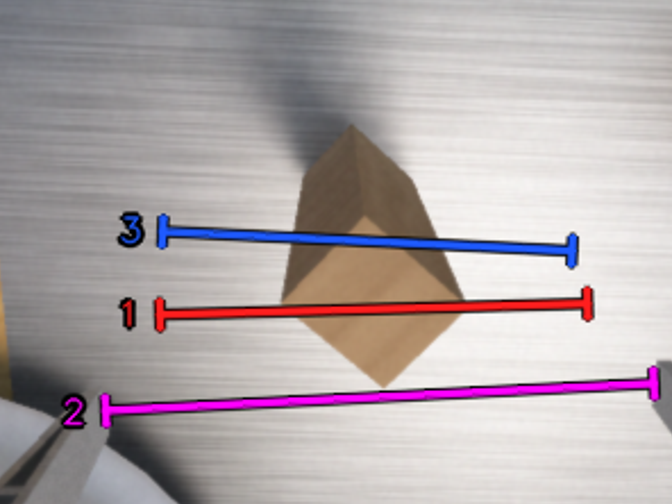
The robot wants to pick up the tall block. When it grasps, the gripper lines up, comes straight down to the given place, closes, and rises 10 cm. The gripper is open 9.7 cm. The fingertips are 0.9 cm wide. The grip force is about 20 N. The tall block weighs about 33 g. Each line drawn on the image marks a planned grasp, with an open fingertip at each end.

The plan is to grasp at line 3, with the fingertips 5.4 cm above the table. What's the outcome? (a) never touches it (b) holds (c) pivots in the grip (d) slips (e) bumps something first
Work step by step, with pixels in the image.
Open fingertips: (162, 231) and (572, 250)
Way in: clear.
The fingers overlap it by 4.3 cm from their tips.
Width at the pads: 3.3 cm
Once gripped, the pads press on it head-on.
Weight: about 33 g
Center of mass: (364, 225), 0.2 cm horizontally from the middle of where it's gripped
The pads can hold that.
Answer: b
